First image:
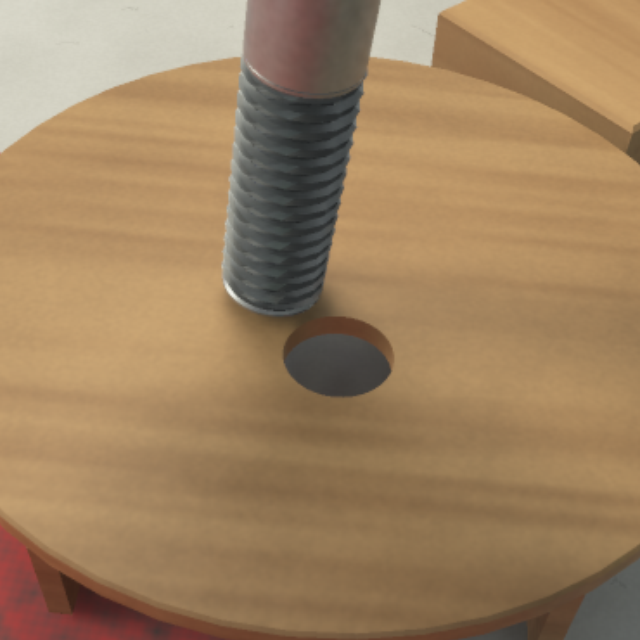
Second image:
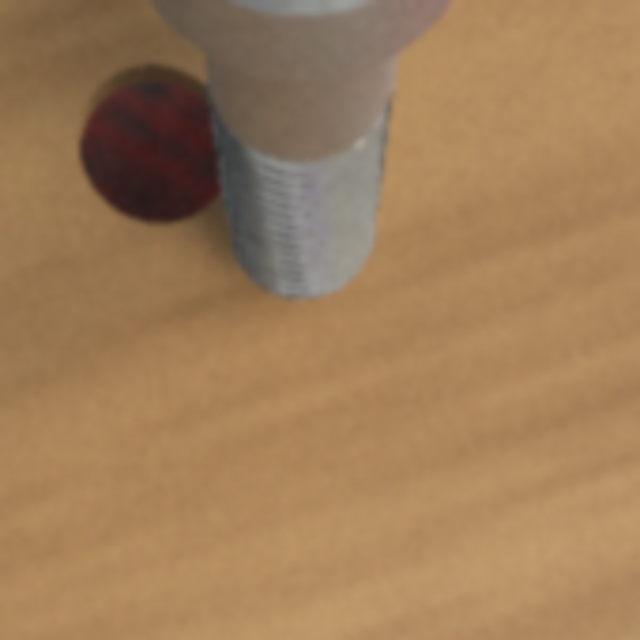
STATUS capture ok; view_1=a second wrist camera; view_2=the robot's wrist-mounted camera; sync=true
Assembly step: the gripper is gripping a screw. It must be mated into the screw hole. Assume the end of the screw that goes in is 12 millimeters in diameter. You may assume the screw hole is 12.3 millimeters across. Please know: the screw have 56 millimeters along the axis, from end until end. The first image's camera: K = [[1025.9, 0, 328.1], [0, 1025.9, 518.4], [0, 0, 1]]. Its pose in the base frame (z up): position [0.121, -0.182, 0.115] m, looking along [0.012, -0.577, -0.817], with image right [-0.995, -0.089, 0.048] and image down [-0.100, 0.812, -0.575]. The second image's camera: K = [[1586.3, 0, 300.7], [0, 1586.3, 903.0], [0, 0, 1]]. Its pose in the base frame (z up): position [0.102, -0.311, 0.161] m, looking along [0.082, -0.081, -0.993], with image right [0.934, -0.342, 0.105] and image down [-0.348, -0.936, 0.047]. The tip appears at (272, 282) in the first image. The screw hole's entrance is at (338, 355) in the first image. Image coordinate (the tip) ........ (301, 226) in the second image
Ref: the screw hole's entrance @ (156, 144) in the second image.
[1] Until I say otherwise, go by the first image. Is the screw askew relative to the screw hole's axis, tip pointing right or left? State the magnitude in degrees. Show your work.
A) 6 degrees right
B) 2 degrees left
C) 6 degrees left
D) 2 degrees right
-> Tip at (272, 282)
30 mm back along its center line: (307, 39)
If it were straight, that would be at (273, 31)
The difference has a component of 35.1 px right
At about 10.99 px/mm, that's 35.1 / 10.99 = 3.2 mm
Its top leans asin(3.2 / 30) = 6° that way, so its tip points left
Answer: C
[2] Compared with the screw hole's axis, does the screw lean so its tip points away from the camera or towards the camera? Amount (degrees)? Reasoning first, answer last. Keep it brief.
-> If it were straight, the screw would be seen about 48° from end-on
It's seen about 47° from end-on
Its top leans 48 - 47 = 1° towards the camera, so its tip points away from the camera
Answer: Away, 1 degree
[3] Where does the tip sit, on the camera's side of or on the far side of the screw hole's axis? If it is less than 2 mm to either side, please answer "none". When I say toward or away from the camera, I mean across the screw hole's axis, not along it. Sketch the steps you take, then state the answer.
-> The first image: tip at (272, 282), screw hole at (338, 355)
The second image: tip at (301, 226), screw hole at (156, 144)
Let g be the gap along the axis, d the offset away from the first image's camera, and s the offset to the right in the first image
s ≈ -7.8 mm
In the first image it looks 7.6 mm out along the axis: 0.7 g + 0.71 d + 0.03 s = 7.6
In the second image it looks -5.0 mm out along the axis: 0.39 g - 0.82 d - 0.41 s = -5.0
Solving: g = 0.7 mm, d = 10.3 mm
Answer: Far side
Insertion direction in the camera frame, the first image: [-0.05, 0.57, 0.82]
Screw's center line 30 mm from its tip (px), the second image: (301, 51)
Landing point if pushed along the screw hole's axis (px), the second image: (300, 230)
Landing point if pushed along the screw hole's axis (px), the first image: (272, 287)
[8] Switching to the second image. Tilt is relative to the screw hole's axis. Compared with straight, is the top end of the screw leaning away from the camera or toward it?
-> Toward
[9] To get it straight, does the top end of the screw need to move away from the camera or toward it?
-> Away
